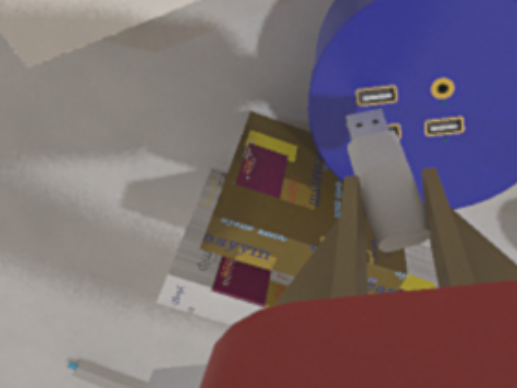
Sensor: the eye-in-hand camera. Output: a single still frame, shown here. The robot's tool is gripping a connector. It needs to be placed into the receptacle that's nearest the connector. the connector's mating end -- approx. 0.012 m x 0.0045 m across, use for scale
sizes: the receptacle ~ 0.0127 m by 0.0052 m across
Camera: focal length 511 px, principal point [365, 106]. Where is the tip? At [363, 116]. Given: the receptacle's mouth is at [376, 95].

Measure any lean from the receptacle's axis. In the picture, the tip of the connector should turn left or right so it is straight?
right
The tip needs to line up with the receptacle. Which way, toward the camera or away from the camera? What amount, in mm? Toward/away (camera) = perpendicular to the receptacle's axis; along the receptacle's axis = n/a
toward, 0.9 mm
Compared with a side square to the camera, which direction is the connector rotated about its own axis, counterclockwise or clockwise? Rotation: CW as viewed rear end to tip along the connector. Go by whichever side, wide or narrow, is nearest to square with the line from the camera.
clockwise
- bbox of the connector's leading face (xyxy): [345, 107, 382, 125]
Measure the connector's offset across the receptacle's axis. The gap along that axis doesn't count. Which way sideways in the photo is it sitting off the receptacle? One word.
left
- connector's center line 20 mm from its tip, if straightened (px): [365, 150]
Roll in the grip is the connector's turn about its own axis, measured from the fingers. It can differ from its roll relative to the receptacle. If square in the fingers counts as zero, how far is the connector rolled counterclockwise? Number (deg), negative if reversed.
-1
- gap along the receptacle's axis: 12.5 mm
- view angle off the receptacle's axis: 27 deg
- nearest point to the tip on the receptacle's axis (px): [378, 113]
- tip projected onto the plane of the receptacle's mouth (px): [363, 99]
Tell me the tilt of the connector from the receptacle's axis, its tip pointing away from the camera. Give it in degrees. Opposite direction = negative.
-14
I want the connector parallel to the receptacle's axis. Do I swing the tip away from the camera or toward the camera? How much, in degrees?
away, 14 deg
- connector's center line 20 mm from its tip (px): [378, 161]
